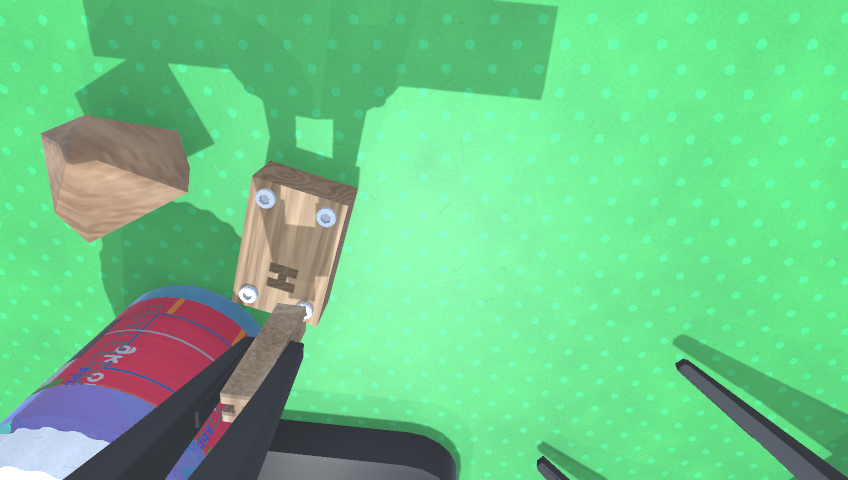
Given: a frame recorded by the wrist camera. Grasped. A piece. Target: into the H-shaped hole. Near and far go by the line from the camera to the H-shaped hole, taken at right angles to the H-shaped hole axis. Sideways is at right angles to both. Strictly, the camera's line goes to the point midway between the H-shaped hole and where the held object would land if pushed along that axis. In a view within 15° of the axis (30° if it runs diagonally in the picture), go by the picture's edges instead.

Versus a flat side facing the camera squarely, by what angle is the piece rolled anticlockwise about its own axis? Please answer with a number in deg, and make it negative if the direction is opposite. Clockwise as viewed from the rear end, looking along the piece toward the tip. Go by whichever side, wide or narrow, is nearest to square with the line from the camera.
25

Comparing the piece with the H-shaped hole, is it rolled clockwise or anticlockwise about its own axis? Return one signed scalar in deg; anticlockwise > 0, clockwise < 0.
12

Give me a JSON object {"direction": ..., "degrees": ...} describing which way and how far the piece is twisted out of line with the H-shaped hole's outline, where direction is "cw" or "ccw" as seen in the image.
{"direction": "ccw", "degrees": 12}

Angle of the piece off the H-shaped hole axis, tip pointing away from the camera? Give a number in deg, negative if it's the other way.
0

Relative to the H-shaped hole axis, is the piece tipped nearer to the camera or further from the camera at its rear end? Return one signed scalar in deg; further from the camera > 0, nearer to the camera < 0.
0

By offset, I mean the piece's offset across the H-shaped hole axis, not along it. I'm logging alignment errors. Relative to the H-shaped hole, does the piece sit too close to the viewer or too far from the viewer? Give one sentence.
It sits too far from the viewer.

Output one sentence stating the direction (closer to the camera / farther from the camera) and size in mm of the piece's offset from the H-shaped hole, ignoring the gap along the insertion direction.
The piece is 3.7 mm farther from the camera.
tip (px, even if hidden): (292, 315)
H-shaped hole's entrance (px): (281, 278)
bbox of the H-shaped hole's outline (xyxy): [266, 262, 297, 293]
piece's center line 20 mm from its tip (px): (270, 354)
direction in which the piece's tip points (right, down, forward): [0.08, -0.42, 0.91]
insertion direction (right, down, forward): [0.07, -0.43, 0.90]
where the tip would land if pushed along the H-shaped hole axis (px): (301, 299)
